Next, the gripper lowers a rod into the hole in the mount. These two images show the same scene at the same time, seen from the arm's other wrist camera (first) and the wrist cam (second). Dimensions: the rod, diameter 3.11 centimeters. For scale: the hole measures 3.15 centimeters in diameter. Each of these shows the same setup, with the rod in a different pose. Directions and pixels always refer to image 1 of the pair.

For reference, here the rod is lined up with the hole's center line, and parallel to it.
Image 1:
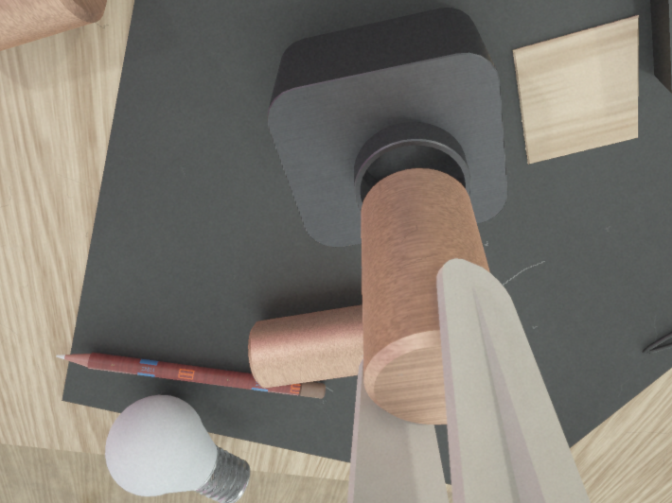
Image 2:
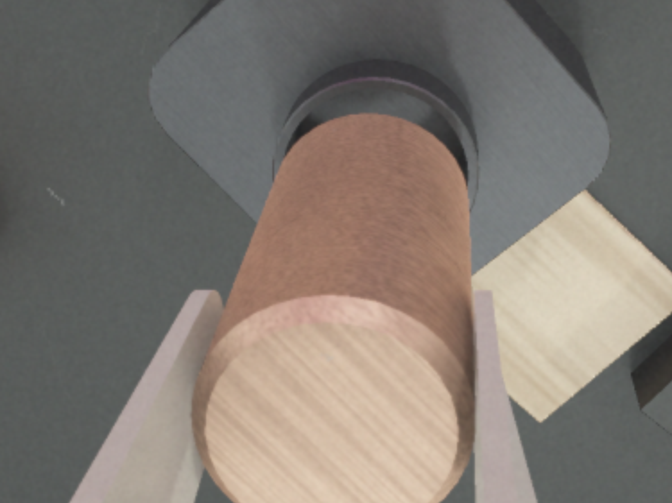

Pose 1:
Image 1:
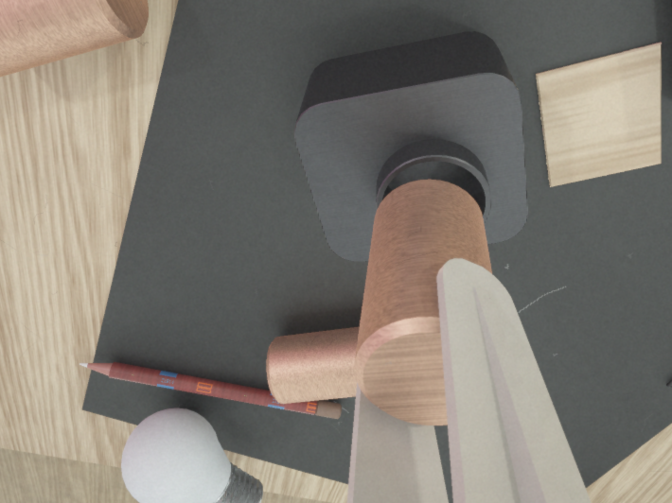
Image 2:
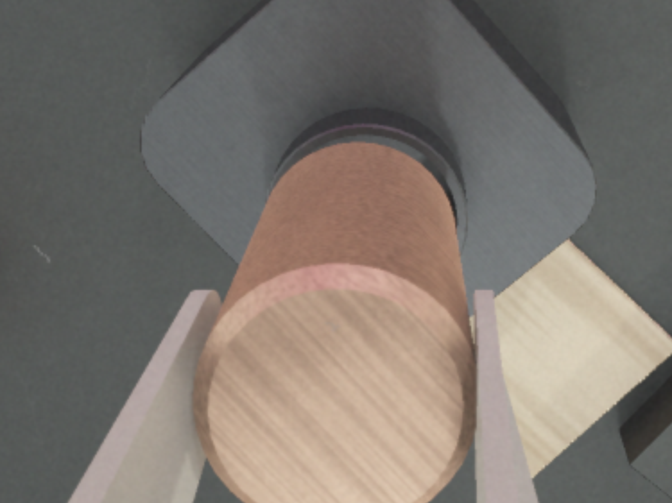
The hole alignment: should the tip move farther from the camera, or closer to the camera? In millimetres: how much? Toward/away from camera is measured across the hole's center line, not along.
1 mm farther
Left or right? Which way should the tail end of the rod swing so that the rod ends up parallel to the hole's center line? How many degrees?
2.5° right
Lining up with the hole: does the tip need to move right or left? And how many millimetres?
2 mm right
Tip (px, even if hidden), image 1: (428, 223)
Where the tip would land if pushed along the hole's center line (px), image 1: (426, 204)
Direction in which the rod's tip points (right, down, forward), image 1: [0.10, -0.53, 0.84]
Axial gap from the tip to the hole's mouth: 10 mm
